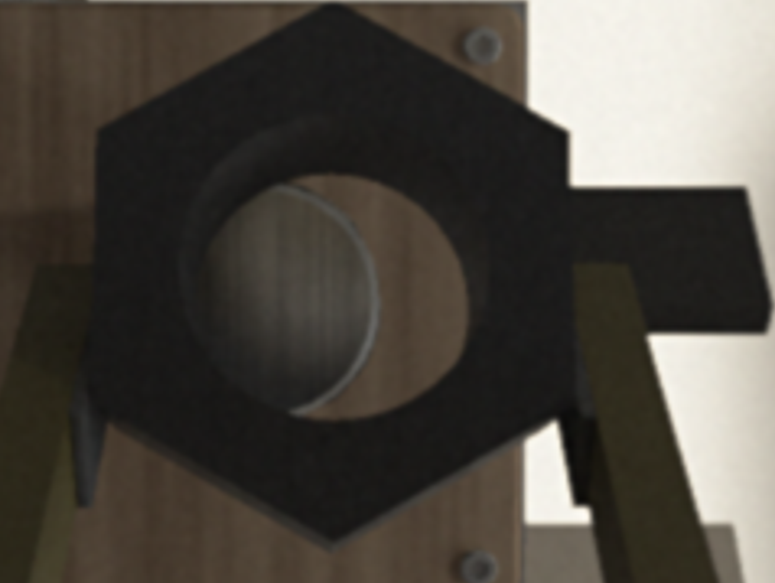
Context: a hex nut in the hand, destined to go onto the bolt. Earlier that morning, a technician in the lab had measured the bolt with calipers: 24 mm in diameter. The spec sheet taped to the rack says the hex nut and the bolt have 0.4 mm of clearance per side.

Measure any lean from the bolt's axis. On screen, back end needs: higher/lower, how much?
Lower, 13°
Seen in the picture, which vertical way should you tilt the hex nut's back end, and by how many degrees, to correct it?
Down, 13°
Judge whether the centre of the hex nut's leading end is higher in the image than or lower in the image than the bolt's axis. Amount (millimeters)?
0.0 mm
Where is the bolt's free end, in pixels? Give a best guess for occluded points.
x=258, y=303
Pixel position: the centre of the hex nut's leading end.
x=330, y=308
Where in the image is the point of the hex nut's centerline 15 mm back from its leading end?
x=333, y=277
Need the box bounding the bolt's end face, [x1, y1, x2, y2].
[146, 190, 371, 415]
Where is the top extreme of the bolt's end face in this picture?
x=258, y=189
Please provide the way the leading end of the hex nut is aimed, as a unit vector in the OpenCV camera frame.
[-0.01, 0.14, 0.99]
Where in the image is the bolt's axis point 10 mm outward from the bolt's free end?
x=254, y=309
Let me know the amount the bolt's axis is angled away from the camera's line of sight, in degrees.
4
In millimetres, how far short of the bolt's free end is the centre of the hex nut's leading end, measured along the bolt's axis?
Unclear when looking along the axis: roughly 2 to 21 mm. A look from the side would help.
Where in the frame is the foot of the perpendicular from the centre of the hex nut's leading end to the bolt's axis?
x=254, y=308
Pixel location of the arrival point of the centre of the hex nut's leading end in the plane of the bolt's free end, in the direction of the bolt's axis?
x=330, y=303
